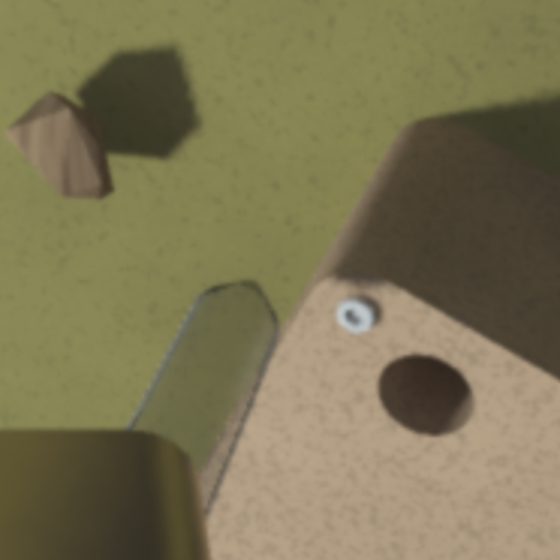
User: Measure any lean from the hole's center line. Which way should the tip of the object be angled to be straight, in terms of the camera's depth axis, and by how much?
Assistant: Toward the camera, 6.1°
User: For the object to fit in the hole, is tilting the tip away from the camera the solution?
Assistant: No
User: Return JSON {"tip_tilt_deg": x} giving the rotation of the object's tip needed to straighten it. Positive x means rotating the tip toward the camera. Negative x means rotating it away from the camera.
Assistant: {"tip_tilt_deg": 6.1}
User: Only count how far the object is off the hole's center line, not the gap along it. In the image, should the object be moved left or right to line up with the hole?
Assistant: Right
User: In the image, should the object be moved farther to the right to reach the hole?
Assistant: Yes
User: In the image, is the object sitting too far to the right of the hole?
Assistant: No
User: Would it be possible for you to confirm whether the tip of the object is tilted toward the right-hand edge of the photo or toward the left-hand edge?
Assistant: It is tilted toward the left-hand edge.
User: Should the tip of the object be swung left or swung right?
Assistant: It should be swung right.
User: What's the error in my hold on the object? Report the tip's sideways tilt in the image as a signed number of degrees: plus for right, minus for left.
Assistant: -3.9°
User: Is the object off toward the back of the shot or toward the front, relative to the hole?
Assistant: Toward the front
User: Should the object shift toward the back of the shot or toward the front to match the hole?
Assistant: Toward the back
